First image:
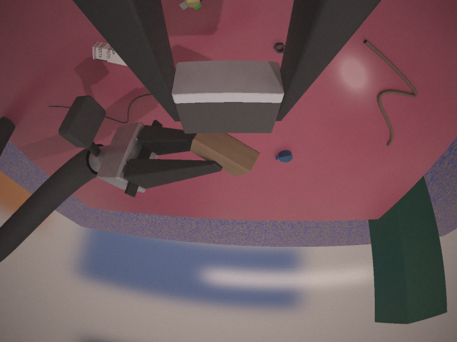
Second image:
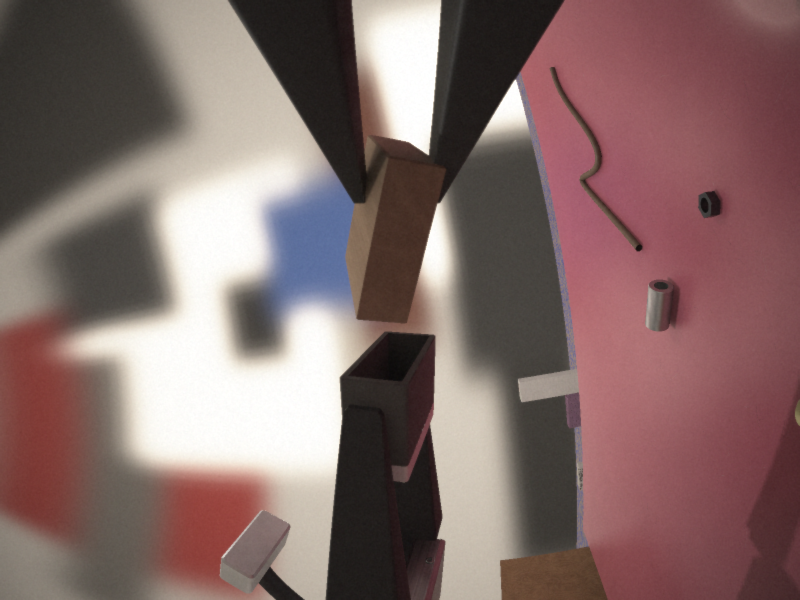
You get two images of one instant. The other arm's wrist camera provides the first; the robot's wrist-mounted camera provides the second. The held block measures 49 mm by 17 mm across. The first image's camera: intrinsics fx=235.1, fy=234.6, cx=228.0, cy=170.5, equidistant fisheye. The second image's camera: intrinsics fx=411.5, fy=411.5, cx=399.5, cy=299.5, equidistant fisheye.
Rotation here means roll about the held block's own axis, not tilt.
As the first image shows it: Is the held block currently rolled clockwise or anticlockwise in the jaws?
clockwise
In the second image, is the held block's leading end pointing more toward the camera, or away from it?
away
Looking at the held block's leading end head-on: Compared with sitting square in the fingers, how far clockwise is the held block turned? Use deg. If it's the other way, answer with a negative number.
11
